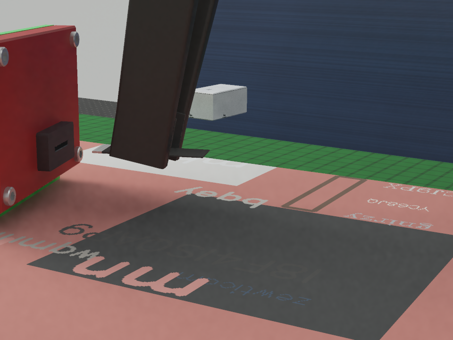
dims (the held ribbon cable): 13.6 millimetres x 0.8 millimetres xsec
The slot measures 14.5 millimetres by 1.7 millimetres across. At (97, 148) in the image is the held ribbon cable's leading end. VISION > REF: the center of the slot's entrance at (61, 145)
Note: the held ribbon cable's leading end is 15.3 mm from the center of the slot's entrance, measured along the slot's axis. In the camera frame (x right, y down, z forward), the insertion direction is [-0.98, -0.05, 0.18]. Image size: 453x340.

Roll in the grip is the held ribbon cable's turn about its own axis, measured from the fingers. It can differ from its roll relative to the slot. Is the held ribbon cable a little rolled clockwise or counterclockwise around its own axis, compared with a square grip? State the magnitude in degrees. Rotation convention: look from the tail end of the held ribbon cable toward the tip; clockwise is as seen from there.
4 deg counterclockwise
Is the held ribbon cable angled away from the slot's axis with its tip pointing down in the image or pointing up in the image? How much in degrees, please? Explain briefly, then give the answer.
Tip at (97, 148)
30 mm back along its center line: (169, 152)
If it were straight, that would be at (169, 152)
The difference has a component of 0.0 px up in the image
At about 2.5 px/mm, that's 0.0 / 2.5 = 0.0 mm
Its tail end leans asin(0.0 / 30) = 0° that way
Final answer: 0 deg
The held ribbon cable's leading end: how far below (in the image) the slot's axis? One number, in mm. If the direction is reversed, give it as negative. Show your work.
Tip at (97, 148), slot at (61, 145)
Gap along the axis ≈ 15.3 mm
Pushed straight in, it lands at (61, 146)
Its miss has a component of 0.9 px down in the image
Scale that way ≈ 2.44 px/mm
Offset = 0.9 / 2.44 = 0.4 mm
Final answer: 0.4
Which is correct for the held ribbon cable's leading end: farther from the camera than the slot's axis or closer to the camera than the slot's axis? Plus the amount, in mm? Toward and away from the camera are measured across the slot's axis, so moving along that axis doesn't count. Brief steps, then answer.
Tip at (97, 148), slot at (61, 145)
Gap along the axis ≈ 15.3 mm
Pushed straight in, it lands at (61, 146)
Its miss has a component of 0.2 px farther from the camera
Scale that way ≈ 0.9 px/mm
Offset = 0.2 / 0.9 = 0.2 mm
Final answer: 0.2 mm farther
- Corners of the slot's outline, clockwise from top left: (55, 147), (68, 140), (68, 144), (55, 151)
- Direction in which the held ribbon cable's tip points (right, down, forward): [-0.98, -0.05, 0.17]
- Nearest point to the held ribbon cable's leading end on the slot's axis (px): (97, 147)
